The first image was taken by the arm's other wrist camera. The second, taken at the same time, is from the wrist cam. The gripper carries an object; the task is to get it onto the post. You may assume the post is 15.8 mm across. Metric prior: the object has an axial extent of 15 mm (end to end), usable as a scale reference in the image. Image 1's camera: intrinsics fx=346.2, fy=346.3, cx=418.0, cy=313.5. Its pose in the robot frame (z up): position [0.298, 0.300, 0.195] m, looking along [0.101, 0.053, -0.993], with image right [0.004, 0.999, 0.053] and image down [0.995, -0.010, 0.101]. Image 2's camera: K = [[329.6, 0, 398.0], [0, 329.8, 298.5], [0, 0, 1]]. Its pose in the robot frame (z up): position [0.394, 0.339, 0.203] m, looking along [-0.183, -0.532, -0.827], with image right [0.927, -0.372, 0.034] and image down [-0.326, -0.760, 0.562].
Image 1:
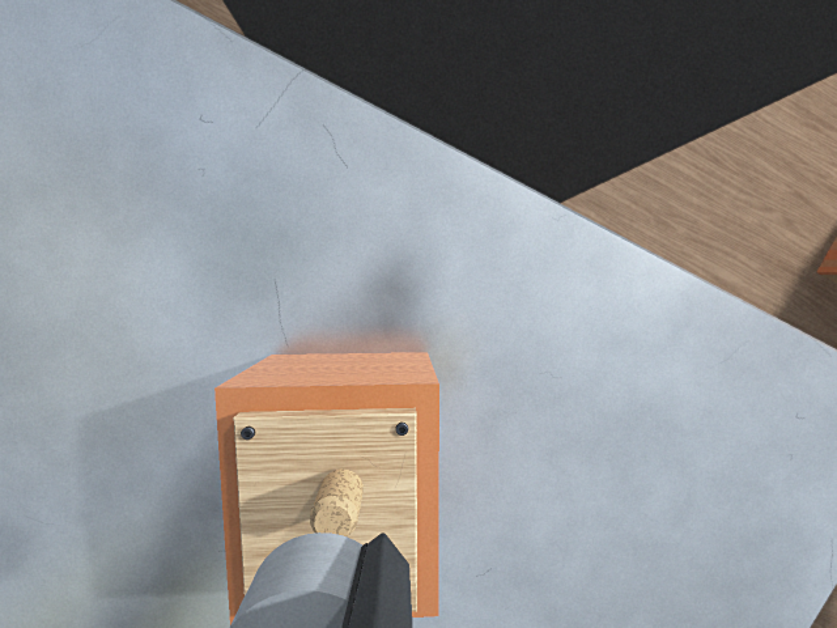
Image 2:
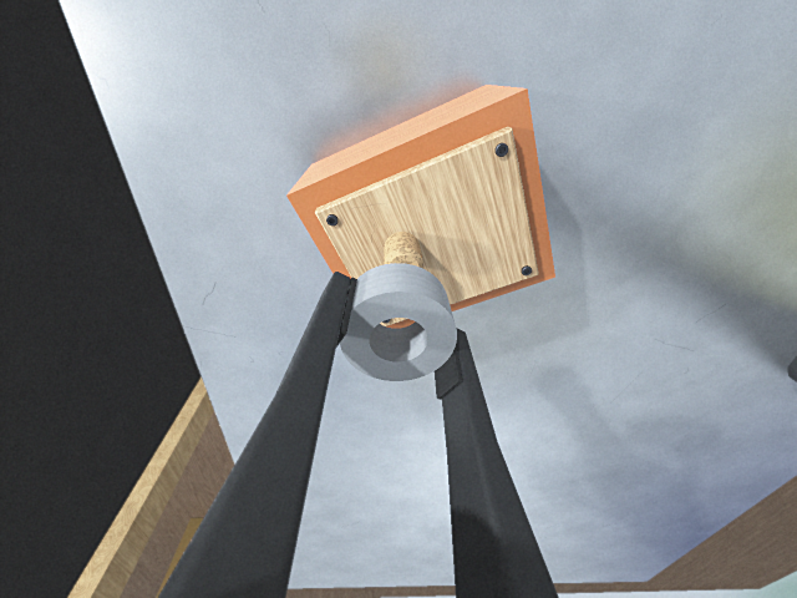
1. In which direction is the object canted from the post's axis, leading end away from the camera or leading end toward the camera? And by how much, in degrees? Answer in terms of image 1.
0 degrees
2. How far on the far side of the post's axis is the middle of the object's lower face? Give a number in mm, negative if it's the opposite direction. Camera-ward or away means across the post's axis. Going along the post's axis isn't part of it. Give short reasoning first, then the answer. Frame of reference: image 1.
Image 1: leading end at x=321, y=595, post at x=332, y=522
Image 2: leading end at x=396, y=308, post at x=403, y=268
Let g be the gap along the axis, d the offset away from image 1's camera, and s the offset to the right in image 1
s ≈ 2.0 mm
In image 1 it looks 14.8 mm out along the axis: 0.61 g + 0.79 d - 0.01 s = 14.8
In image 2 it looks -3.5 mm across the axis (right is positive): 1.0 d - 0.02 s = -3.5
Solving: g = 28.8 mm, d = -3.5 mm
So: -3.5
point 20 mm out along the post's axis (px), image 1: x=318, y=575
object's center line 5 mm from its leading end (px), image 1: x=316, y=615
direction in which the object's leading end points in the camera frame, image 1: [-0.05, -0.10, 0.99]
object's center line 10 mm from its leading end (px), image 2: x=397, y=328
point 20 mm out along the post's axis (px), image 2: x=406, y=296
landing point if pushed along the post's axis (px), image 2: x=394, y=265
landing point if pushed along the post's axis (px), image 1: x=341, y=514
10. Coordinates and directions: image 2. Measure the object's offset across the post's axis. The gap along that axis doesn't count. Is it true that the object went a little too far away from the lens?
No
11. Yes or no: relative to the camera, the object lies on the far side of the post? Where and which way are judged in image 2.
No
